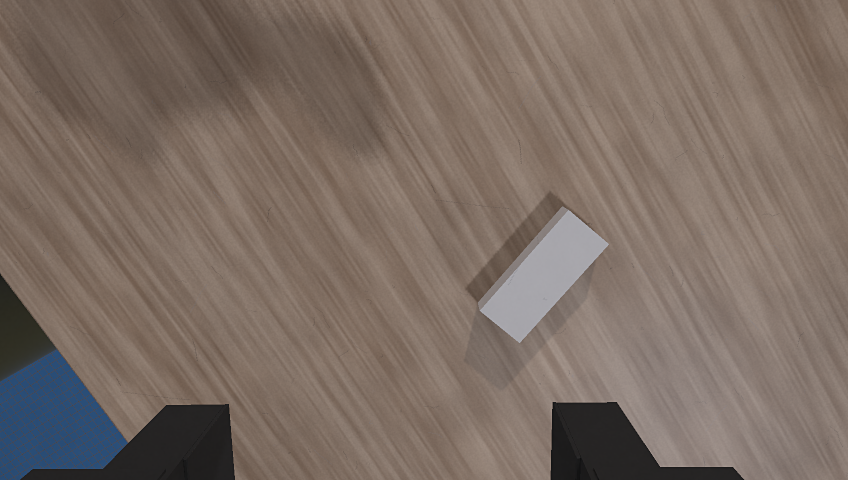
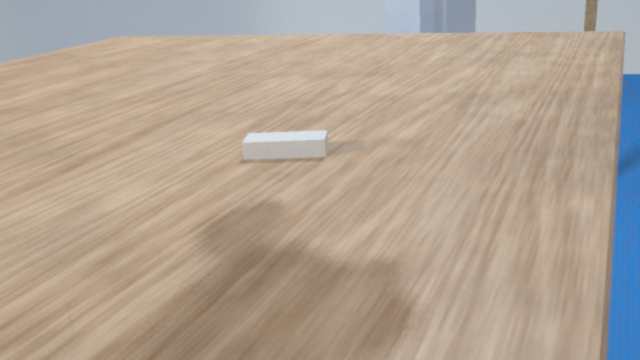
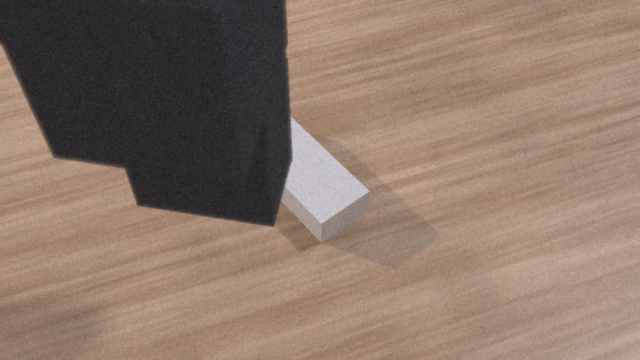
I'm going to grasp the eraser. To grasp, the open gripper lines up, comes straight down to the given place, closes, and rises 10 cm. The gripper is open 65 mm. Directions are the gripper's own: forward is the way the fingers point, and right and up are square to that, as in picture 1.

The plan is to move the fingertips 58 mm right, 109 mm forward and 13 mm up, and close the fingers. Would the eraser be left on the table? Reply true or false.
false

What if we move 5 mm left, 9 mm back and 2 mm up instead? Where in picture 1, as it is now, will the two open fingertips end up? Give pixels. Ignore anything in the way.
(189, 461) and (531, 460)

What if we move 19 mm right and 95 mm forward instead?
(373, 310) and (554, 308)

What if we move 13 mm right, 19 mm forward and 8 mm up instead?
(310, 375) and (590, 373)

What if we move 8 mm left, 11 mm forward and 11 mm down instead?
(219, 467) and (506, 466)
